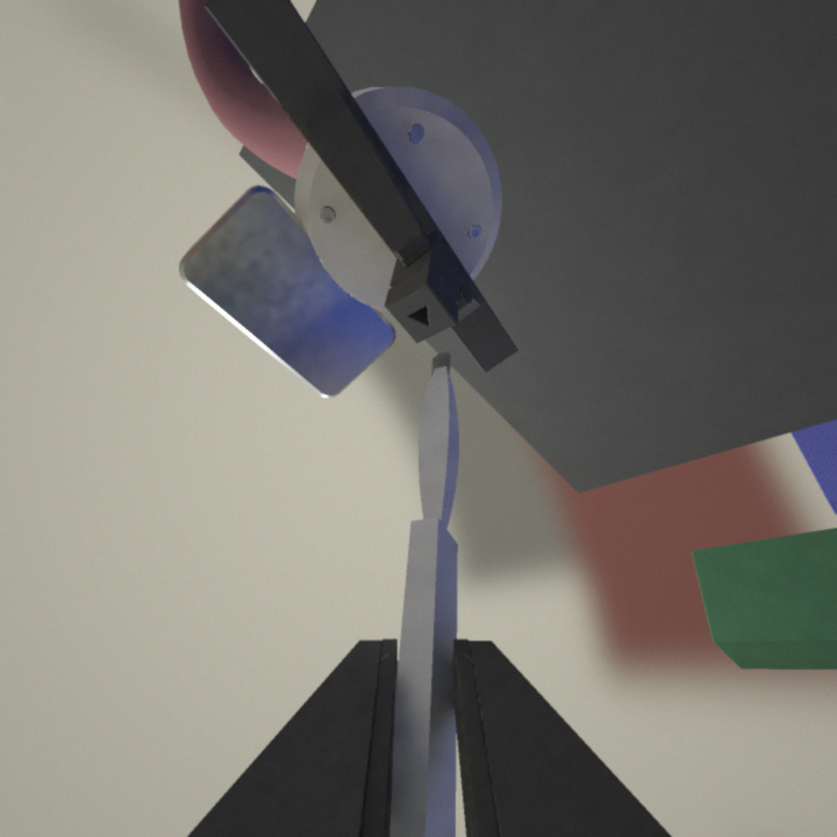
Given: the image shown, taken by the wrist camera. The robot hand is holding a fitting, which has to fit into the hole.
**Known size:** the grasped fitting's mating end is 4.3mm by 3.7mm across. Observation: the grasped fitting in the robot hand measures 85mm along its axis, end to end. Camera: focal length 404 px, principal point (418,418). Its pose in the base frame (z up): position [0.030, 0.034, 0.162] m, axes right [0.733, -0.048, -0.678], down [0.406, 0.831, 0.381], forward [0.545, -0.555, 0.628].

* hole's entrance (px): (421,316)
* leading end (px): (443,354)
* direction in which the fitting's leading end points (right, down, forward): [0.07, -0.75, 0.65]
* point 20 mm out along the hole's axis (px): (410,381)
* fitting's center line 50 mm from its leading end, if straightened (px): (422,576)
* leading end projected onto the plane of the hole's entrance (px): (444,349)
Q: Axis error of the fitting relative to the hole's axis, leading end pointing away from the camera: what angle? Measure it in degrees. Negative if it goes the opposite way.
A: 1.4
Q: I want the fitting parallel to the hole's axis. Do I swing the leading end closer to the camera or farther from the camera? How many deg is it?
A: closer, 1.4°
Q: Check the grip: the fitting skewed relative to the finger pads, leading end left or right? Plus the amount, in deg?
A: right, 3.9°
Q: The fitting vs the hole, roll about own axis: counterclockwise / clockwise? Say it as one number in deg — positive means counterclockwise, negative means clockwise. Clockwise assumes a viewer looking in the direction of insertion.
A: -13.6
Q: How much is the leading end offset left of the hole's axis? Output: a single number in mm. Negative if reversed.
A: -6.0
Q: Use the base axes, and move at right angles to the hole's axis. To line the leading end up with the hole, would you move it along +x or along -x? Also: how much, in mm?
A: -x, 10.0 mm
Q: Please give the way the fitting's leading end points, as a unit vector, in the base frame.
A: [0.10, -0.99, 0.08]
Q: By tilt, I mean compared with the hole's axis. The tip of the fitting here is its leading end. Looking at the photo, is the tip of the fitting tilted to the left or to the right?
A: To the left.
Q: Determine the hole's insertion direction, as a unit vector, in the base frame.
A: [0.11, -0.99, 0.04]
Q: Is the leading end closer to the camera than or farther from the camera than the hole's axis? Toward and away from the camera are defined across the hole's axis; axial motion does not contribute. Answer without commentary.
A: farther
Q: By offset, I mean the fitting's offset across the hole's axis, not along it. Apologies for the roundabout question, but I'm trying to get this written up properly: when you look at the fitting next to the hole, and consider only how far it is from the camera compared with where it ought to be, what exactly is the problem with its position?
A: It's too far from the camera
